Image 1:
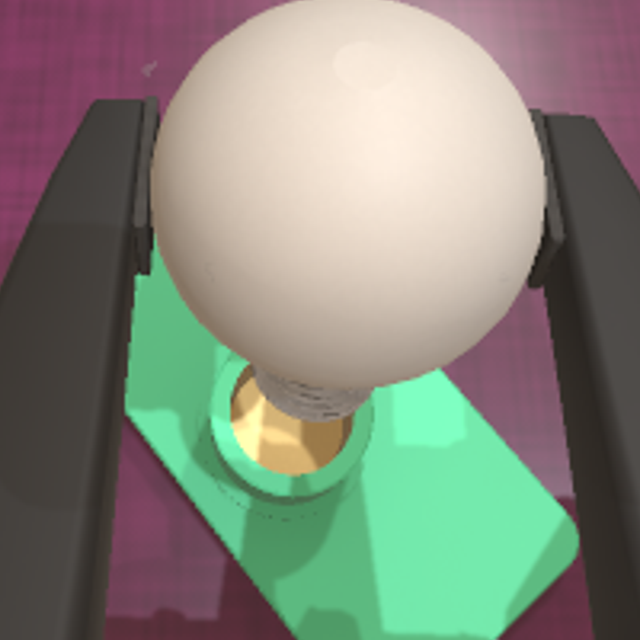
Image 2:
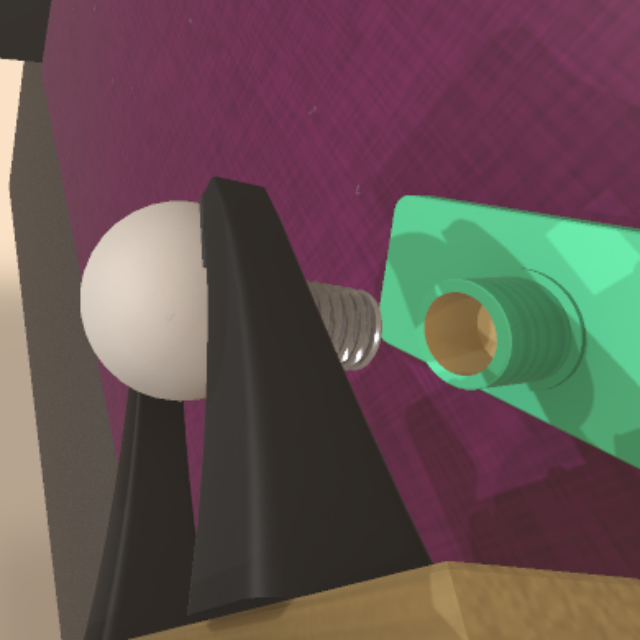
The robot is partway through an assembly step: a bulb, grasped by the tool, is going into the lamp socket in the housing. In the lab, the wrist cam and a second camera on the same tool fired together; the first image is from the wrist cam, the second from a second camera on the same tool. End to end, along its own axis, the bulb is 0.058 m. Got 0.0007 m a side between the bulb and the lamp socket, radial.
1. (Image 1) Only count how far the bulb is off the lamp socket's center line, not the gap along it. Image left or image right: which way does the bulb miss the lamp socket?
Image right
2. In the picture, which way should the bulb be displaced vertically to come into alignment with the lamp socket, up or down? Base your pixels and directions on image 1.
Down
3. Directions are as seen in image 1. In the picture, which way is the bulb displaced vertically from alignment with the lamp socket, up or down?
Up
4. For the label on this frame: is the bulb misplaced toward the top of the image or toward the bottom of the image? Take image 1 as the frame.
Top
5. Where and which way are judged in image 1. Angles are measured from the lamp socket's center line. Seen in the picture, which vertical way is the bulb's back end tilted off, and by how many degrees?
Up, 14°
